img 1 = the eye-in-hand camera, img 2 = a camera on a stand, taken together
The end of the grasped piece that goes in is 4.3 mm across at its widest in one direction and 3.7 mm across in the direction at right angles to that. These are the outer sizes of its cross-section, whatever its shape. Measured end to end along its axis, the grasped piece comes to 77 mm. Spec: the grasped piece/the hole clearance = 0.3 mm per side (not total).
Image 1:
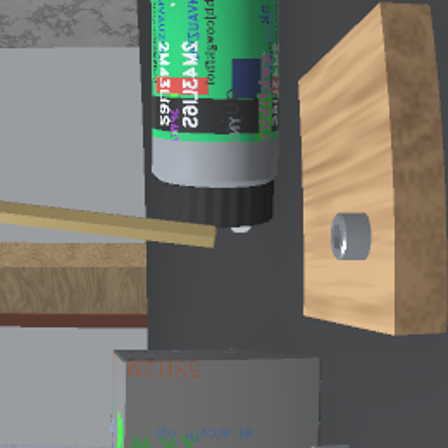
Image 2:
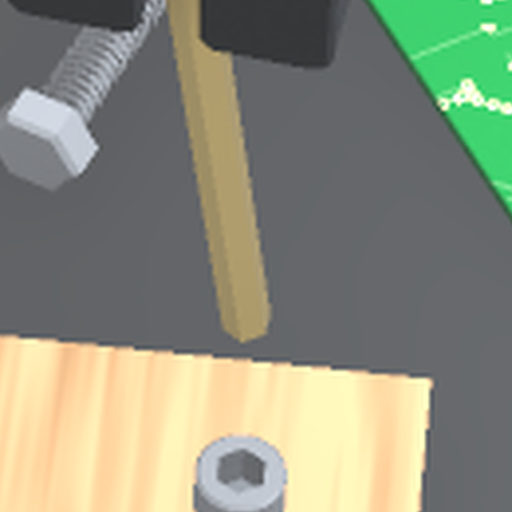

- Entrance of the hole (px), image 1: (336, 236)
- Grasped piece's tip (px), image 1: (214, 236)
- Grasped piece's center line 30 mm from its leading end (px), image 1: (45, 217)
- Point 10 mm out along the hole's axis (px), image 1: (283, 237)
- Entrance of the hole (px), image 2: (240, 470)
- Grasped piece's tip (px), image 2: (246, 323)
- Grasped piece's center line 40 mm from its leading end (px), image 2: (200, 41)
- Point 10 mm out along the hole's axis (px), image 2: (244, 410)
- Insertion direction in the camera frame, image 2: [-0.01, 0.51, 0.86]
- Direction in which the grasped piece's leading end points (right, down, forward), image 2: [0.11, 0.49, 0.87]
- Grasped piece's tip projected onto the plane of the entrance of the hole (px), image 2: (239, 465)
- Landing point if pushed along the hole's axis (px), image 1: (337, 235)
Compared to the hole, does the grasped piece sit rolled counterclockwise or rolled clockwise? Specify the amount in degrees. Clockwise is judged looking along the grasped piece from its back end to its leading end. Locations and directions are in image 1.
Clockwise, 7 degrees
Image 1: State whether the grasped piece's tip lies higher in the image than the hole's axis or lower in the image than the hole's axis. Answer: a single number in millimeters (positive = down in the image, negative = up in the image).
-0.2
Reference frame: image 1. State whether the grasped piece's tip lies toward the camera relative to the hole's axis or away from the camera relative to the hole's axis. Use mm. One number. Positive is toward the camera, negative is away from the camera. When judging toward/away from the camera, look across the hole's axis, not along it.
0.6
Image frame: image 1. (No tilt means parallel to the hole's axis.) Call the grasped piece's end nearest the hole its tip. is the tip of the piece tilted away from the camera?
no
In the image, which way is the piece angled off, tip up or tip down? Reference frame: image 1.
Tip down
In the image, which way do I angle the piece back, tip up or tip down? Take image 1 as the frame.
Tip up
